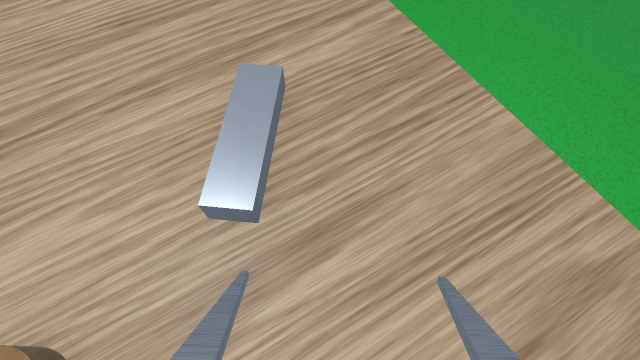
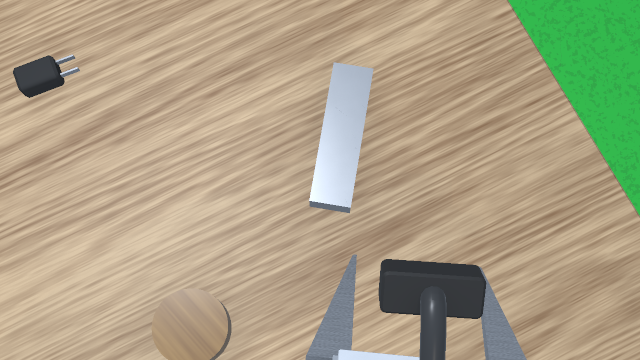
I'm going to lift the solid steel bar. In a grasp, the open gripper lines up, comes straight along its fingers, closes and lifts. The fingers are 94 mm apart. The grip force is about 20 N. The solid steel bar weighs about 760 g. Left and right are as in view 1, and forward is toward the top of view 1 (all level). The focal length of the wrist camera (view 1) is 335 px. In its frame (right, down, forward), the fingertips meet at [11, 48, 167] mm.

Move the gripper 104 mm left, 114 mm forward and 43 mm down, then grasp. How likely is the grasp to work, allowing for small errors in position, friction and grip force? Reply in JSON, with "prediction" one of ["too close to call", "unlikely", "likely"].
{"prediction": "unlikely"}

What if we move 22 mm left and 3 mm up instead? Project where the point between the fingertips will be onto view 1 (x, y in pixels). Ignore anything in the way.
[298, 275]

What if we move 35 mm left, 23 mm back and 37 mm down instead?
[277, 331]

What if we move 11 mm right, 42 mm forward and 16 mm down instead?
[357, 211]
